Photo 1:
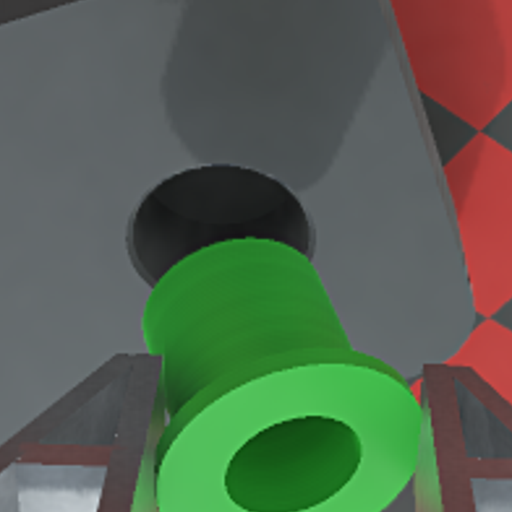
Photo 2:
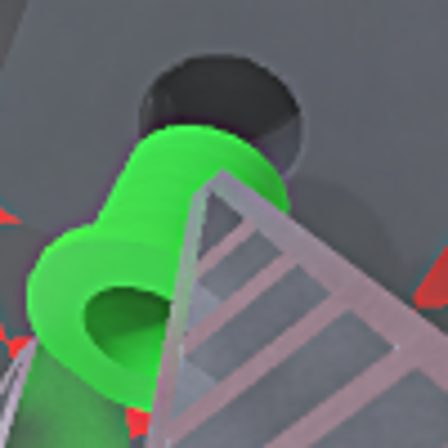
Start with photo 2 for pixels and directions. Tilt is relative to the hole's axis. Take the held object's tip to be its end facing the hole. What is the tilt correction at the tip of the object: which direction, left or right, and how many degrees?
Left, 8°
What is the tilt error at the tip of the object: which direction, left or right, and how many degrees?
Right, 8°
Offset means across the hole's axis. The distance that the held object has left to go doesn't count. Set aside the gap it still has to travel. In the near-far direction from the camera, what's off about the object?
It's too far from the camera.
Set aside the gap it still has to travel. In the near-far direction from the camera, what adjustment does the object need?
Move it nearer the camera.
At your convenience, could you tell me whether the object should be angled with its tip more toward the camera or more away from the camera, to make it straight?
Away
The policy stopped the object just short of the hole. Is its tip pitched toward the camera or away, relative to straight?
Its tip is pitched toward the camera.
